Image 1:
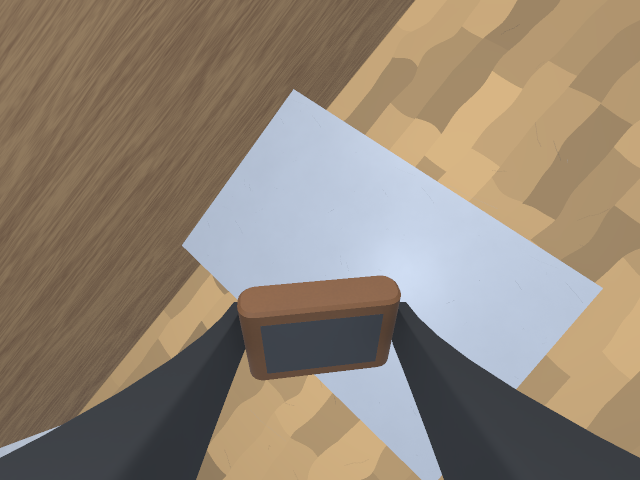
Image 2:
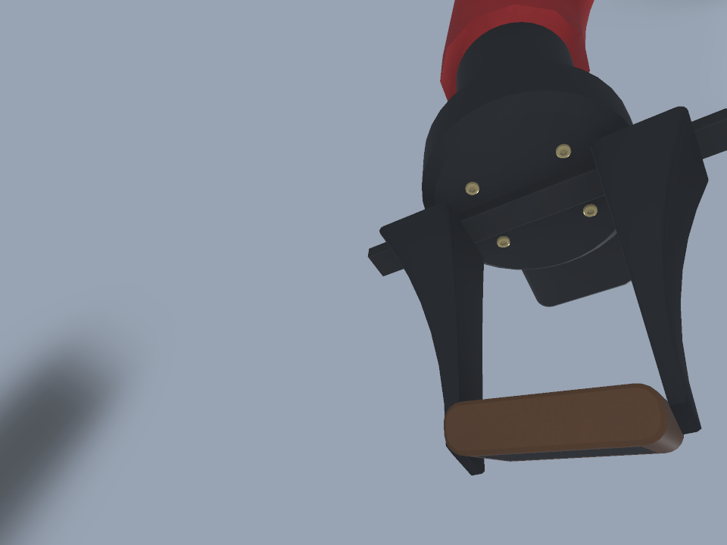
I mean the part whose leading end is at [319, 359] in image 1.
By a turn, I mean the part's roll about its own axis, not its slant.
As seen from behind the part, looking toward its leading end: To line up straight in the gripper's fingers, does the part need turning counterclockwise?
No
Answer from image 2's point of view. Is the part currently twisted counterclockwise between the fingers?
No
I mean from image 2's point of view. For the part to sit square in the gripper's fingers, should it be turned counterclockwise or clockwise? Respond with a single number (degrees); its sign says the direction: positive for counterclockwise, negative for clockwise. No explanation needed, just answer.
8
